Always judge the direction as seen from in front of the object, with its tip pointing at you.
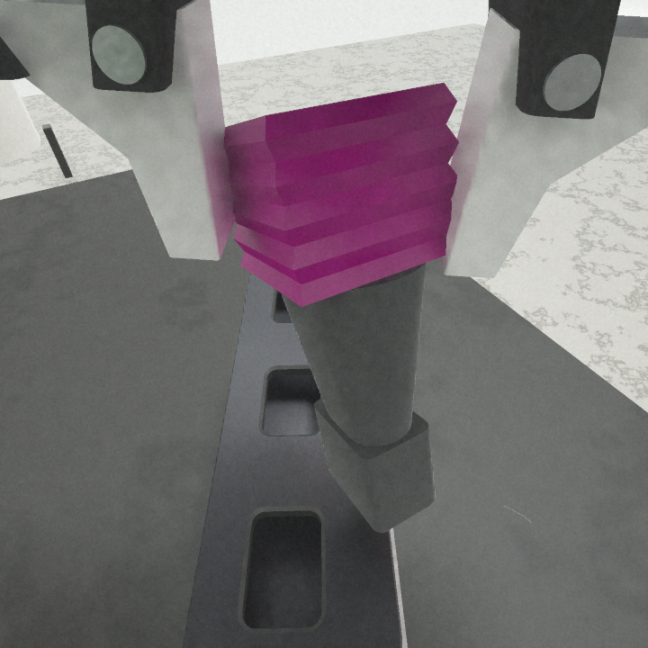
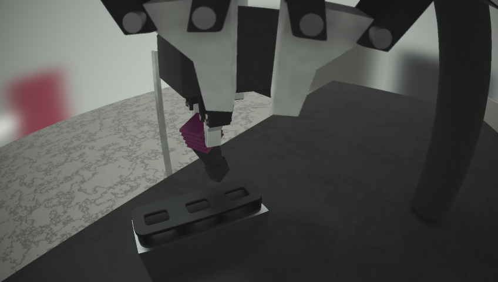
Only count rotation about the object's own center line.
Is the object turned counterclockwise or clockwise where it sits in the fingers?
clockwise
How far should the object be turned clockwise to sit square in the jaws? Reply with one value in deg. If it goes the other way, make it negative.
-29
